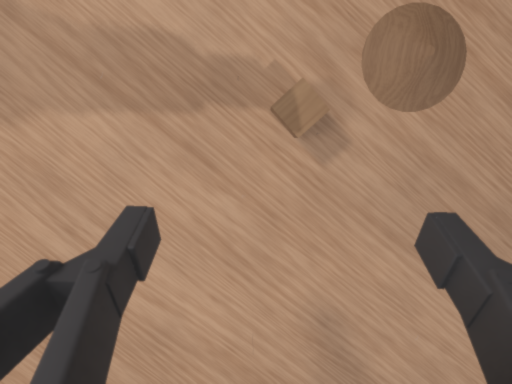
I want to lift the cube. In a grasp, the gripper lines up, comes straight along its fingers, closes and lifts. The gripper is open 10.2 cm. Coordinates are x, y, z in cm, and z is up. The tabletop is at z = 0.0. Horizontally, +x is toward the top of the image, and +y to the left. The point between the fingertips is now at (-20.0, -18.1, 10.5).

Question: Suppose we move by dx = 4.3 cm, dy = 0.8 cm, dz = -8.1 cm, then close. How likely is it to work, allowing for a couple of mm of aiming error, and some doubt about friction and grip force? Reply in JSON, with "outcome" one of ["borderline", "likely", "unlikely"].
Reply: {"outcome": "unlikely"}

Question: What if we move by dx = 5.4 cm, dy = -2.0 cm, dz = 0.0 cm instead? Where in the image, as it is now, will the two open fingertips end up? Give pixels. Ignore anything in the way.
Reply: (204, 78) and (490, 81)

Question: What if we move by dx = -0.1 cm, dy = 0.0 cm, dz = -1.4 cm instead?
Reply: (168, 216) and (403, 221)
